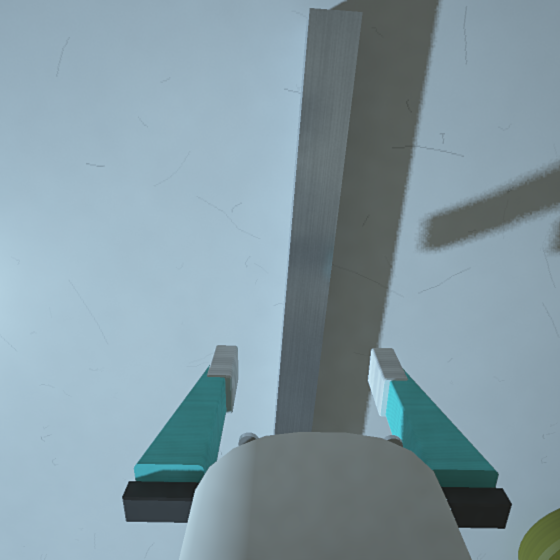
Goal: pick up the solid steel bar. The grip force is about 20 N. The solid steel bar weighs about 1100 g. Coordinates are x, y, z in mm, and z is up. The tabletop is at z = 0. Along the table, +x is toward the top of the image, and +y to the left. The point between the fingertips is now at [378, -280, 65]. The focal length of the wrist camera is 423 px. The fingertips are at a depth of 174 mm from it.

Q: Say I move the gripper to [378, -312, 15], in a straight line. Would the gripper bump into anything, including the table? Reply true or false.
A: true

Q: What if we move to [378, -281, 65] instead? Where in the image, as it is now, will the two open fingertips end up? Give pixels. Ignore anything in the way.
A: [240, 362] and [371, 365]

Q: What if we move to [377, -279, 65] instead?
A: [233, 364] and [364, 367]

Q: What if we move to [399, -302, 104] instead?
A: [293, 372] and [468, 375]

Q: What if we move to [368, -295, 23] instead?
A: [275, 335] and [381, 337]

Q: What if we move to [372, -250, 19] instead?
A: [188, 325] and [292, 327]

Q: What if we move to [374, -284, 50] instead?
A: [250, 352] and [370, 354]

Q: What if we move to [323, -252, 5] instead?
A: [203, 388] and [295, 389]

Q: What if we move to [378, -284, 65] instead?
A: [247, 362] and [378, 365]
